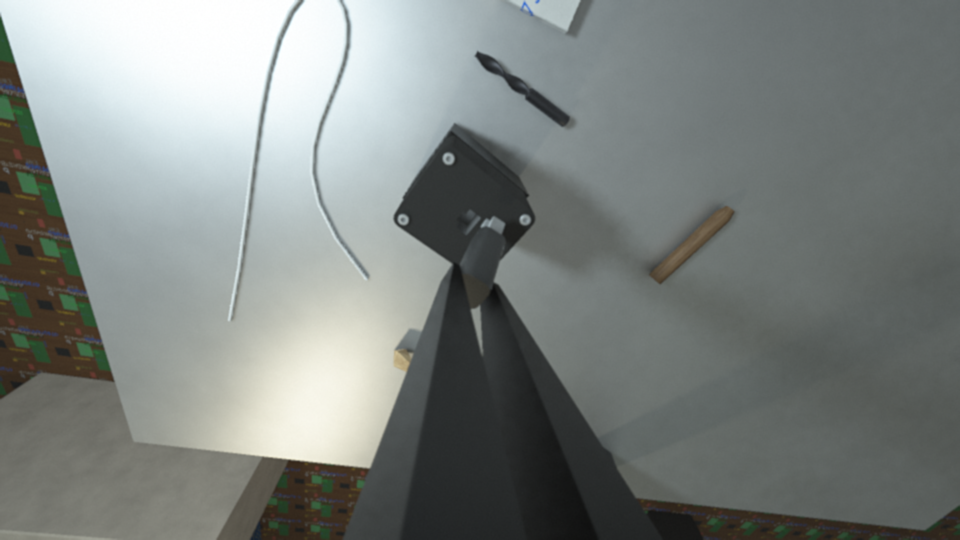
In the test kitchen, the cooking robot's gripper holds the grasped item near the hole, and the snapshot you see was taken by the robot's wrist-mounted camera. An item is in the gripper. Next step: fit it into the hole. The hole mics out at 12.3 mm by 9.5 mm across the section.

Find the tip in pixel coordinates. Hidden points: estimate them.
[493, 228]
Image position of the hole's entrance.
[468, 222]
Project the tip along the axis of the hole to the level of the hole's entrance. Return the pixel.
[492, 221]
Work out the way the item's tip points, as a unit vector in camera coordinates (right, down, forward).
[0.20, -0.54, 0.82]
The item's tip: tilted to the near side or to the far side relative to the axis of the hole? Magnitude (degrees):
near side, 6 degrees
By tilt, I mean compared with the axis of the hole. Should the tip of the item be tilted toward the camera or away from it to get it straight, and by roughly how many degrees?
Away from the camera, 6°
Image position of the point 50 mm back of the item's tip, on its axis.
[470, 286]
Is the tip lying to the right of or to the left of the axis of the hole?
right
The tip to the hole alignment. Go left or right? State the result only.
left
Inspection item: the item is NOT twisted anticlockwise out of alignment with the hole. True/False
False
